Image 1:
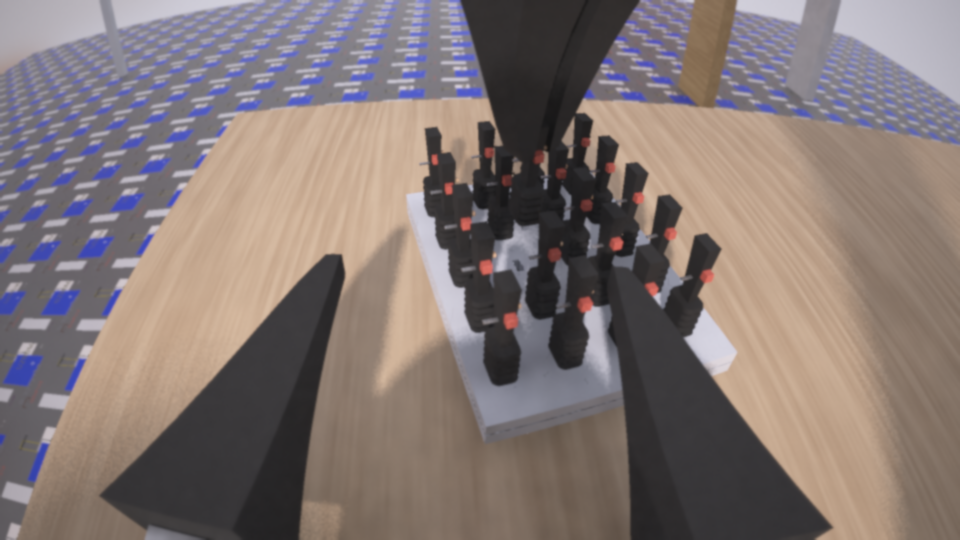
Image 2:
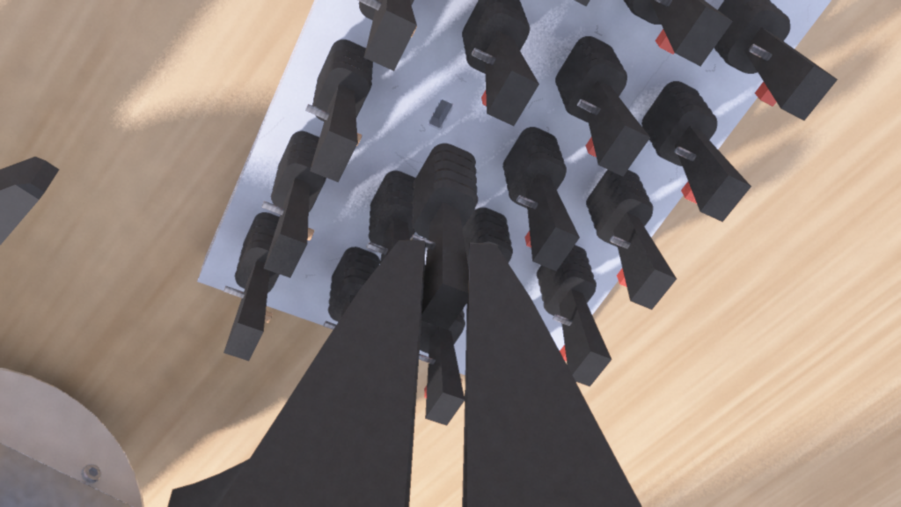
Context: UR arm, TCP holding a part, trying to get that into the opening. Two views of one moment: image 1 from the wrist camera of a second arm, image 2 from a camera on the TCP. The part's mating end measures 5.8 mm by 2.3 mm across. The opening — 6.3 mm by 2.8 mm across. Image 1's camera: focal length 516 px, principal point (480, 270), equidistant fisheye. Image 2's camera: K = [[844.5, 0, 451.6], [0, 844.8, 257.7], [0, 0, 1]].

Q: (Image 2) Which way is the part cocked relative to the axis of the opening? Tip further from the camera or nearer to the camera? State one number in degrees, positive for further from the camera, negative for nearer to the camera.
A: -4

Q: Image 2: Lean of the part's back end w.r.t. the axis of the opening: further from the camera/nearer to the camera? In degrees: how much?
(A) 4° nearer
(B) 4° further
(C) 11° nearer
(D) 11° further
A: B

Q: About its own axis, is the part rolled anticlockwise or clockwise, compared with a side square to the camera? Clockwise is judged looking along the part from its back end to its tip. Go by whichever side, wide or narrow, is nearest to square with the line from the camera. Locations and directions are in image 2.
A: Clockwise

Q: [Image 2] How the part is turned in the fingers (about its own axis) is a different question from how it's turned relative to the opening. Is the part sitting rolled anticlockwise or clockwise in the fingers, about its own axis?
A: Clockwise

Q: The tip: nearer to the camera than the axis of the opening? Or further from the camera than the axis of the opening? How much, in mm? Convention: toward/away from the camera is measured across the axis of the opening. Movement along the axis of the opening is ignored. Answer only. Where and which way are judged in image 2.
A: 0.3 mm further

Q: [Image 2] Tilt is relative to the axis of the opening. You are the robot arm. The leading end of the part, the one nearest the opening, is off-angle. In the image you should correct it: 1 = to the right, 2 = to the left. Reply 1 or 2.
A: 2

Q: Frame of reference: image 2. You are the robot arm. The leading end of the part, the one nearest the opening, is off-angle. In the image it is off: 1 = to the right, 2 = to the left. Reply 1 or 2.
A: 1

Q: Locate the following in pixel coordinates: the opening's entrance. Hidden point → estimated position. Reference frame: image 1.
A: (518, 265)

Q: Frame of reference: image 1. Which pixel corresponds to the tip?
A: (522, 225)

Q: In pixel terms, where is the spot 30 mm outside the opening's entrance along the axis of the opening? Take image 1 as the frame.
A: (524, 200)

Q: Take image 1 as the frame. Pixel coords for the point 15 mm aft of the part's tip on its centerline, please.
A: (526, 192)

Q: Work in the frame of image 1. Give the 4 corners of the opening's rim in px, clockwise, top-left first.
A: (512, 260), (519, 259), (524, 269), (518, 271)

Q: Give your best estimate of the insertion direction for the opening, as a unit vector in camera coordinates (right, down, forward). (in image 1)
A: [-0.02, 0.75, 0.66]

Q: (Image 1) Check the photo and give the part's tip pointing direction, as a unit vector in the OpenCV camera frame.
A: [-0.04, 0.69, 0.72]

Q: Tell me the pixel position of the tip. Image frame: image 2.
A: (444, 158)

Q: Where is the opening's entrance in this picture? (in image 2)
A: (440, 114)

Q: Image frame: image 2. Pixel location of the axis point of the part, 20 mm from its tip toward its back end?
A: (444, 219)

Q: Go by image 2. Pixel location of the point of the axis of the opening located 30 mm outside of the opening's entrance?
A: (447, 184)

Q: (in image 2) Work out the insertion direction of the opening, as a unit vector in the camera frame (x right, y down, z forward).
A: [-0.05, -0.57, 0.82]

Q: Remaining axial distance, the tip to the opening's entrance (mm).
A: 19.3 mm

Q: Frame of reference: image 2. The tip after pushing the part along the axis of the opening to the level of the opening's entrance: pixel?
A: (439, 115)

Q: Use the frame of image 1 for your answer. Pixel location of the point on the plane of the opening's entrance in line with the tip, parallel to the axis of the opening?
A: (518, 265)
